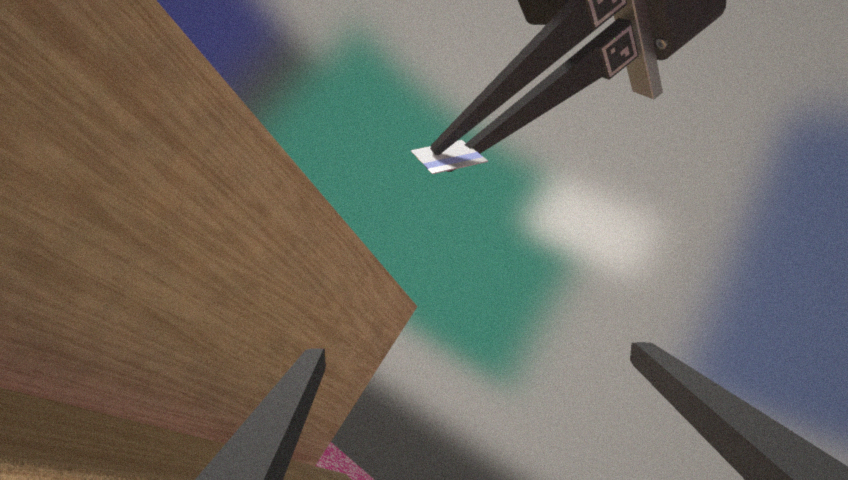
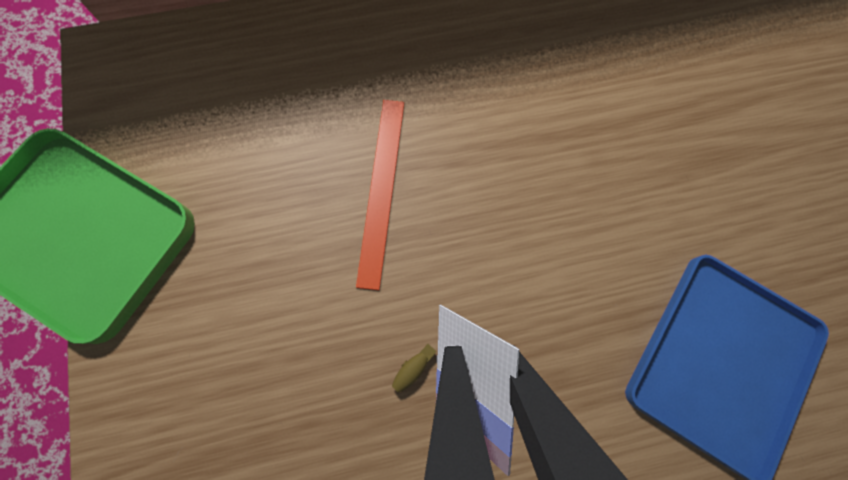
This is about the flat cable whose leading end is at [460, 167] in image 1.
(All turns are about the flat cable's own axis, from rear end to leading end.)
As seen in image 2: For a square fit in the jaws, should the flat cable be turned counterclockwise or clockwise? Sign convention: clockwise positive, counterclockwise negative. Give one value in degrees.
30
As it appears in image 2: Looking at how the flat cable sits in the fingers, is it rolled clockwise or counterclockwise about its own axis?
Counterclockwise
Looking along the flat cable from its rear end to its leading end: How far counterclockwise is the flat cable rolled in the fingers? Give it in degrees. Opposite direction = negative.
30
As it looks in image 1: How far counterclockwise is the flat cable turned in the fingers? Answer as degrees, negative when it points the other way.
-30
